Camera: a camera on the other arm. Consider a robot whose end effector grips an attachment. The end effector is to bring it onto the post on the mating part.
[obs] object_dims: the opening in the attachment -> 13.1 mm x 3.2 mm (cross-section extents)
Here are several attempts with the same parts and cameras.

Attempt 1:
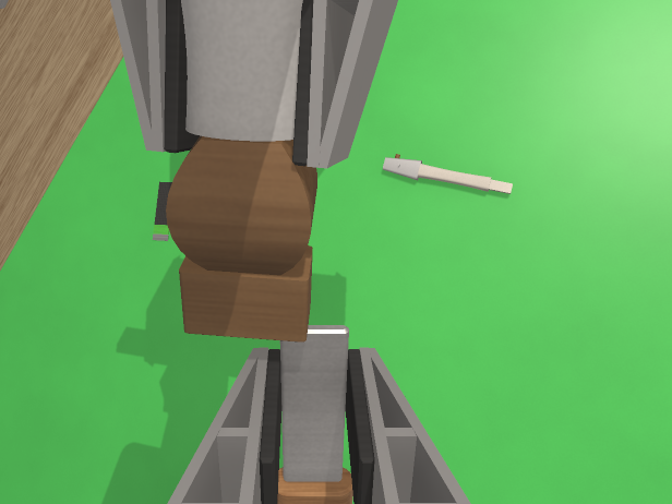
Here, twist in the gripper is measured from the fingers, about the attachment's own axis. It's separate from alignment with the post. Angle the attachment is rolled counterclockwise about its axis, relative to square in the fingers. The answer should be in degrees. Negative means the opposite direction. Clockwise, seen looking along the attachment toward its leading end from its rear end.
11
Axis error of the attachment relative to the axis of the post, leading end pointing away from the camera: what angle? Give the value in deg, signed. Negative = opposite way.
-1
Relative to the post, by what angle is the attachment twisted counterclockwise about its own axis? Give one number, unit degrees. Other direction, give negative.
-5
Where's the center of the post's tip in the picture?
(314, 327)
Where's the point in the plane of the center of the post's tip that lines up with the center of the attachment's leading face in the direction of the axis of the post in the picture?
(250, 328)

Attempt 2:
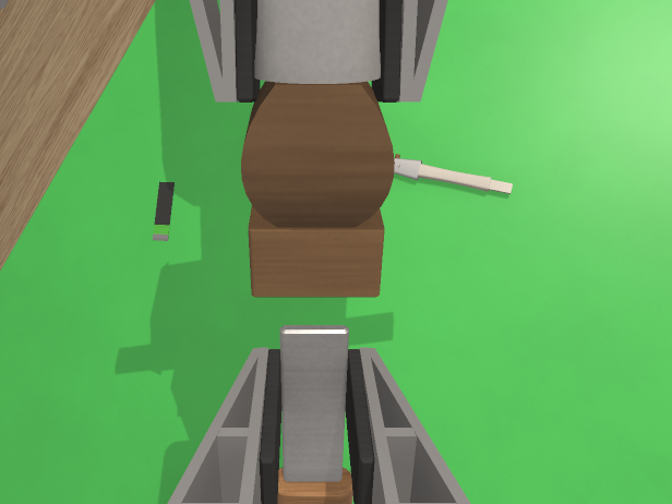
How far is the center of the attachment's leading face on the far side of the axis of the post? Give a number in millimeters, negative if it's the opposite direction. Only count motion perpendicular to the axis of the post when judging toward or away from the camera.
0.0
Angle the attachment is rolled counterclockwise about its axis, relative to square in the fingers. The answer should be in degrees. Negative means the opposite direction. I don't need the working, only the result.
0
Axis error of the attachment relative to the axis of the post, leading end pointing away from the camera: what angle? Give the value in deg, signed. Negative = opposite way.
0
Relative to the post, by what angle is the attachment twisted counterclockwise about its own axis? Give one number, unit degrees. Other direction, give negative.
0
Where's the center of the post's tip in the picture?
(314, 327)
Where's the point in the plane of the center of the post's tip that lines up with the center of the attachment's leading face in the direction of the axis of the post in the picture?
(314, 327)

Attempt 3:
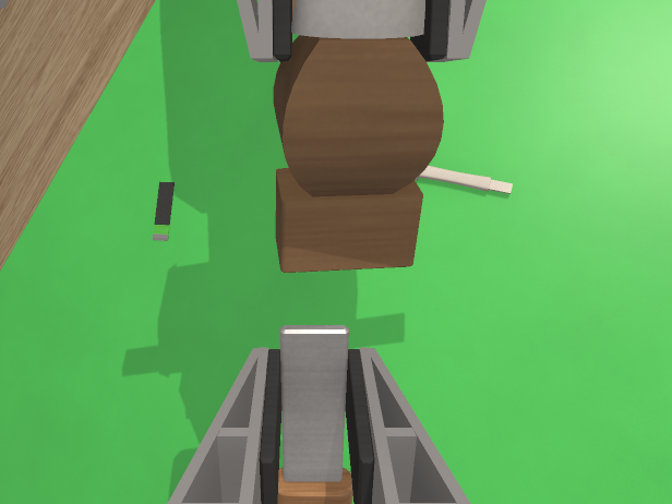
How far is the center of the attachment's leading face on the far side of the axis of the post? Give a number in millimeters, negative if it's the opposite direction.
-1.5
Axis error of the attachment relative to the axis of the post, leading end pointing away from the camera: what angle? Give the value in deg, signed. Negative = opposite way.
1
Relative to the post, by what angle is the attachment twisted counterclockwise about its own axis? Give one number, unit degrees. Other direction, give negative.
7
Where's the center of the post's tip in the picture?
(314, 327)
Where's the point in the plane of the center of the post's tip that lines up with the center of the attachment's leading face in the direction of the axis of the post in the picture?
(339, 333)

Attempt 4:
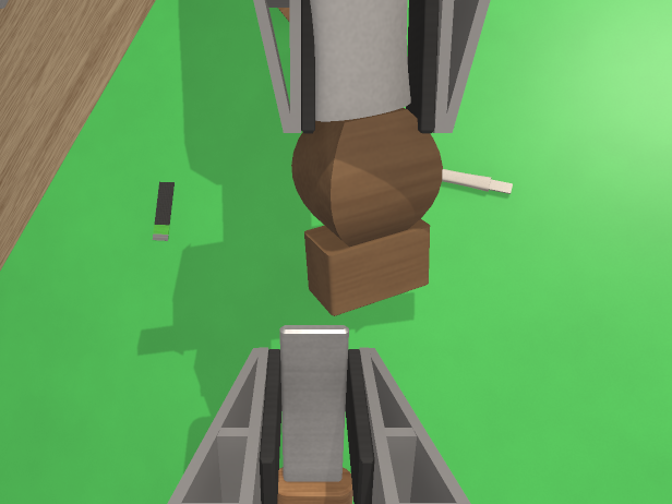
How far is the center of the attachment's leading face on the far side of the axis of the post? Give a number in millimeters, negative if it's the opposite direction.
10.4
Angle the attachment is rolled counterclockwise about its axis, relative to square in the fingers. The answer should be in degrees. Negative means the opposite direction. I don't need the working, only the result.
25
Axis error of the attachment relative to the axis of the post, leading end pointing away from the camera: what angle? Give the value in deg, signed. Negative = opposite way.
-3
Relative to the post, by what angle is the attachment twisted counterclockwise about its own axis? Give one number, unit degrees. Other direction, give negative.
25
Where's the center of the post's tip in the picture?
(314, 327)
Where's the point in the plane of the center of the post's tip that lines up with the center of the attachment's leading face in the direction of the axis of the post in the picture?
(367, 293)

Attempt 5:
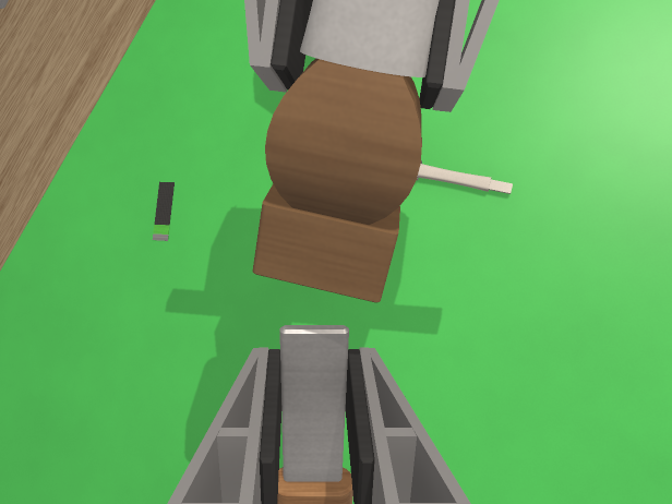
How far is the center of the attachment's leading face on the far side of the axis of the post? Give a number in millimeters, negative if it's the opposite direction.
-1.3
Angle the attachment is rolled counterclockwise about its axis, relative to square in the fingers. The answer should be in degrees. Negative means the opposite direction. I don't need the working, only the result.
0
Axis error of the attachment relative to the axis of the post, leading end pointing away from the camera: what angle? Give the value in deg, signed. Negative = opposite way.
-2
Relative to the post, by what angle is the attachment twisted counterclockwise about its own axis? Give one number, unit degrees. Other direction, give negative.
-10
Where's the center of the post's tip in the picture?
(314, 327)
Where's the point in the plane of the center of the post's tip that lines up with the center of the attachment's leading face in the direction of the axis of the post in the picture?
(319, 332)

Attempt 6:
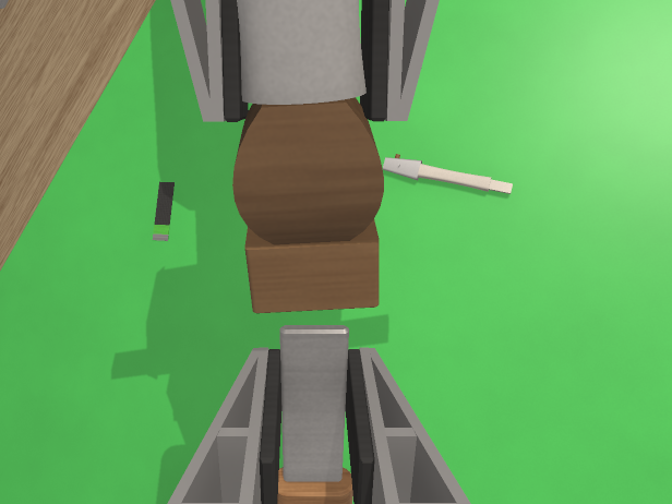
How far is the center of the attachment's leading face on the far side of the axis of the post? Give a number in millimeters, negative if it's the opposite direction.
0.0
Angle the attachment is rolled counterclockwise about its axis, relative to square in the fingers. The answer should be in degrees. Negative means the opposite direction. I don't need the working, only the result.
0
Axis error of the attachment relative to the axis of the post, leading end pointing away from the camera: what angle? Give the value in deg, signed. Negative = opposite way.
0
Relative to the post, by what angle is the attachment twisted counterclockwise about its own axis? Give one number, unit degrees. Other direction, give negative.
1
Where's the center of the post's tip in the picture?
(314, 327)
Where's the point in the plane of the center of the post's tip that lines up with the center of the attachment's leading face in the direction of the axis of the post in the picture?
(314, 327)

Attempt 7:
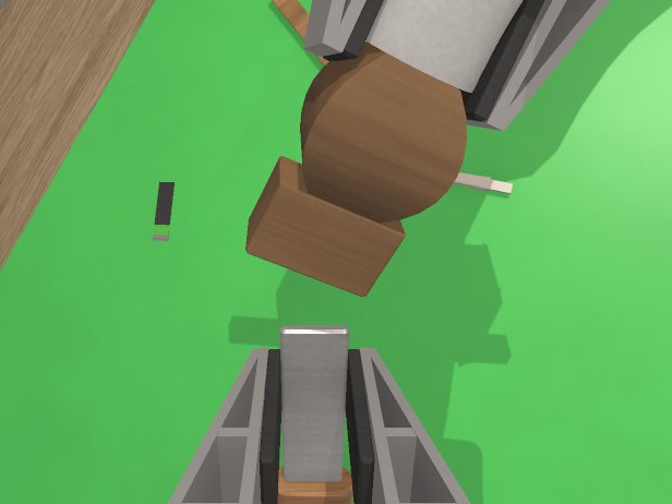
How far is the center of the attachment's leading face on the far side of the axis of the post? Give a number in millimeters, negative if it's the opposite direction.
-2.0
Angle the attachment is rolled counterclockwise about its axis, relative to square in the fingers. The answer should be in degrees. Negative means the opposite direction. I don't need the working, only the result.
0
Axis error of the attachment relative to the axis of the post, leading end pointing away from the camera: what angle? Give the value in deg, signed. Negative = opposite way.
-1
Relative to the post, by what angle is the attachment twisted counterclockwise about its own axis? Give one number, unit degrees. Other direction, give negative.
2
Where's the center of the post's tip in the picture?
(314, 327)
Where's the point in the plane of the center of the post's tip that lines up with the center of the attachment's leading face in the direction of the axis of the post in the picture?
(305, 334)

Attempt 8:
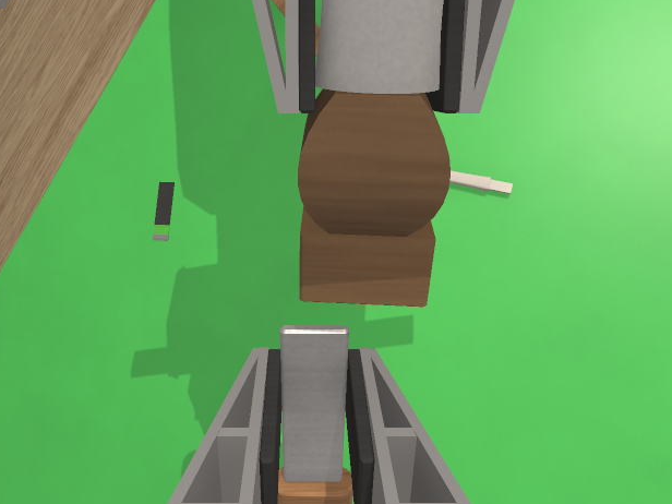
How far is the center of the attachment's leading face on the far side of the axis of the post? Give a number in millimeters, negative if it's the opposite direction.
0.6
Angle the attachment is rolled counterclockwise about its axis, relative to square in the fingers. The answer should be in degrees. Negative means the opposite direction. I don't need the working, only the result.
-3
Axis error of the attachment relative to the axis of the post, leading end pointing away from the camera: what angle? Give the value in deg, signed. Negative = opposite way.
0
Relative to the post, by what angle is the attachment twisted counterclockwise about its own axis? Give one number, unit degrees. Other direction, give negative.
-3
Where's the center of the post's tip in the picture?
(314, 327)
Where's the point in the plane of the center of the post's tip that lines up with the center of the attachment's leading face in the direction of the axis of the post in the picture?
(359, 327)
